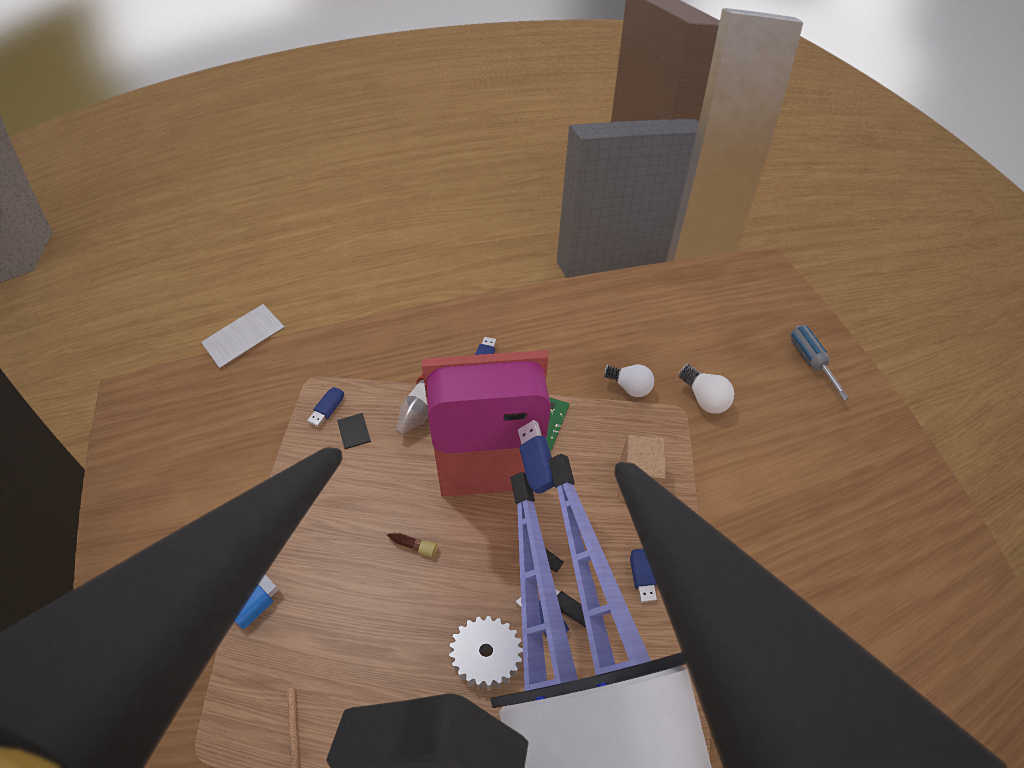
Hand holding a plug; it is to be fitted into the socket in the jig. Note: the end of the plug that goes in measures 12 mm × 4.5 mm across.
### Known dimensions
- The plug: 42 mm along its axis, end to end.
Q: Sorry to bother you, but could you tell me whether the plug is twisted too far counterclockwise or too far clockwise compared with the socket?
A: Counterclockwise
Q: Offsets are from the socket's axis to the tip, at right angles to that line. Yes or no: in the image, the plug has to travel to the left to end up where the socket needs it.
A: Yes
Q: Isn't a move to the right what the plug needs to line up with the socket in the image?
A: No
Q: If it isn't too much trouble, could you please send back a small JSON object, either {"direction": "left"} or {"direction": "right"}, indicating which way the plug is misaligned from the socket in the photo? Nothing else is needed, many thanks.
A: {"direction": "right"}
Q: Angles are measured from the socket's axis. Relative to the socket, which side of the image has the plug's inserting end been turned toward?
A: Left
